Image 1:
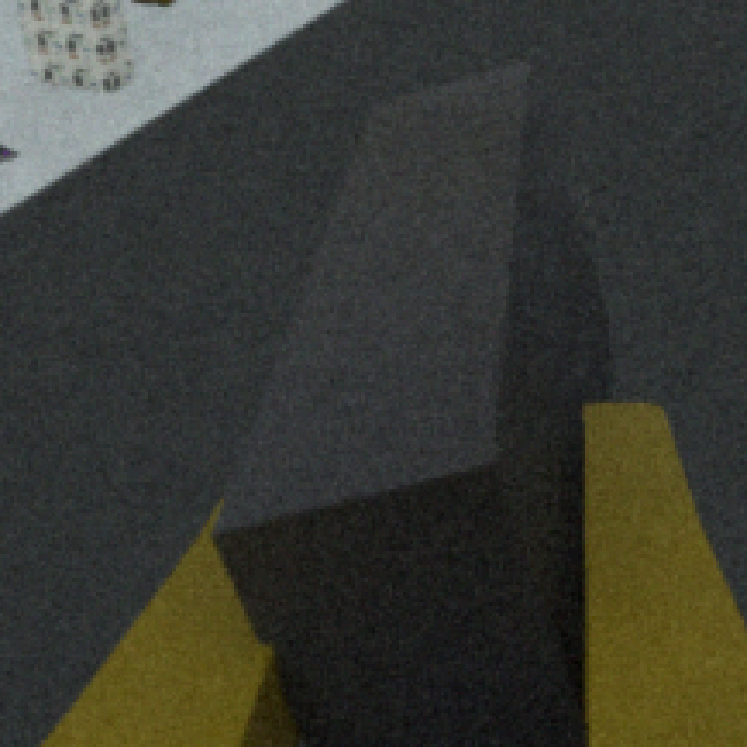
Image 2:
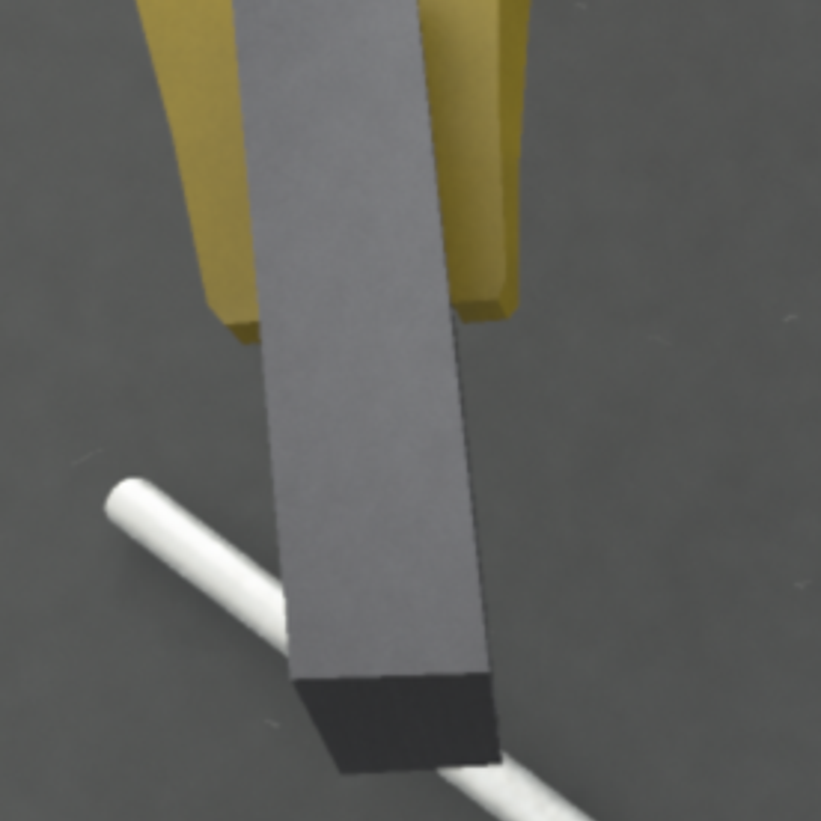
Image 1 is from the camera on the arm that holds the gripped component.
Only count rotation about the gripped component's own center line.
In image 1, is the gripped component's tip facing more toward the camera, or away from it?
away
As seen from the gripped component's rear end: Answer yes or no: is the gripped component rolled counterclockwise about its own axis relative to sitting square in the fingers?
yes
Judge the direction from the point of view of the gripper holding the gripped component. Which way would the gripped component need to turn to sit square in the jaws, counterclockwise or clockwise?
clockwise
